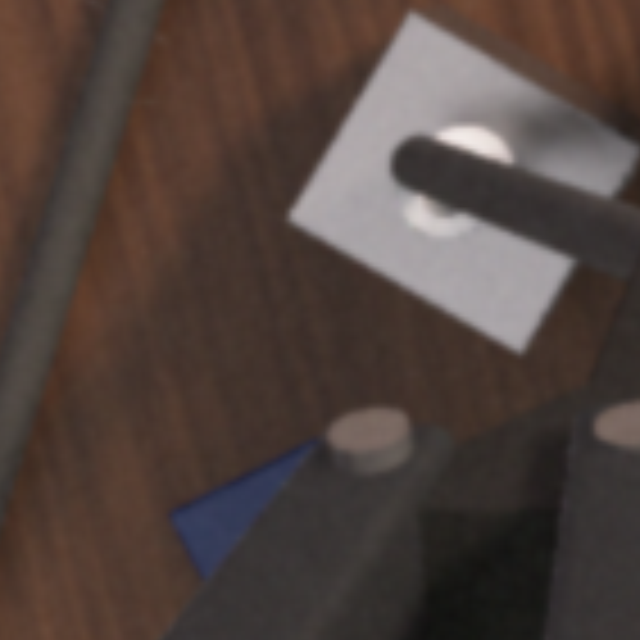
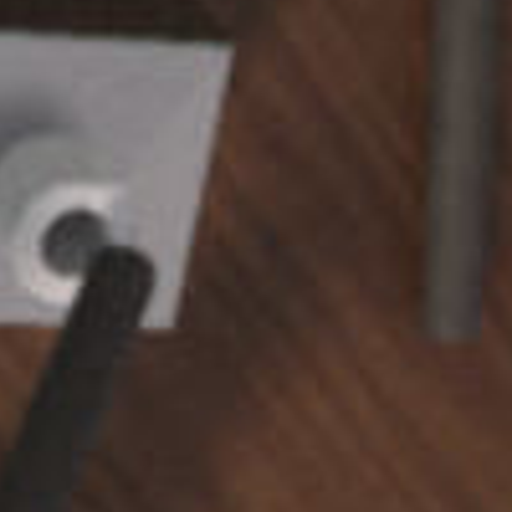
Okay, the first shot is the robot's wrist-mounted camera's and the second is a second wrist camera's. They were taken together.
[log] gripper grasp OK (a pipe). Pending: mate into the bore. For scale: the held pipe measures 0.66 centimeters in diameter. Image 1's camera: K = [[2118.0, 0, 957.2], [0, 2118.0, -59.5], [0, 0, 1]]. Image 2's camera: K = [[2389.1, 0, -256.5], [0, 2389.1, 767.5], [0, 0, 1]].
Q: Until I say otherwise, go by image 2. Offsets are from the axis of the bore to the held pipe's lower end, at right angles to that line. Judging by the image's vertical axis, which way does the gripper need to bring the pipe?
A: Up
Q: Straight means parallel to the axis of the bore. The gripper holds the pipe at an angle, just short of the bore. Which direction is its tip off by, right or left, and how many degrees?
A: Right, 27 degrees
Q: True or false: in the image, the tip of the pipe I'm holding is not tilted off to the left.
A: True
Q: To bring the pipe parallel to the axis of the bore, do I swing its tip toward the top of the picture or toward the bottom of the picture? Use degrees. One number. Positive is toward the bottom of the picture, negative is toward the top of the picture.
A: 11
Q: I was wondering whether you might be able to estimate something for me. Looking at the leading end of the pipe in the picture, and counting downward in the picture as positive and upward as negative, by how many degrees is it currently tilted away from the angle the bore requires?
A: -11°
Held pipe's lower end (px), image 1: (418, 163)
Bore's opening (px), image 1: (446, 188)
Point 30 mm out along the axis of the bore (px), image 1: (388, 224)
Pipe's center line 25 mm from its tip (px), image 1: (493, 191)
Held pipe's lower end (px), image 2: (122, 275)
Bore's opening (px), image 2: (76, 243)
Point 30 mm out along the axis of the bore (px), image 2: (168, 386)
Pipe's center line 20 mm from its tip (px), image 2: (70, 401)
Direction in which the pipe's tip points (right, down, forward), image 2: [0.33, -0.69, 0.65]
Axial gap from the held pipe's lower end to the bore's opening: 3.3 mm
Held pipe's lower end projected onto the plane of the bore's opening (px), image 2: (112, 260)
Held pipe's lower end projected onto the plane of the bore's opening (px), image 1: (424, 159)
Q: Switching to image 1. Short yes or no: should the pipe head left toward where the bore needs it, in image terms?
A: No
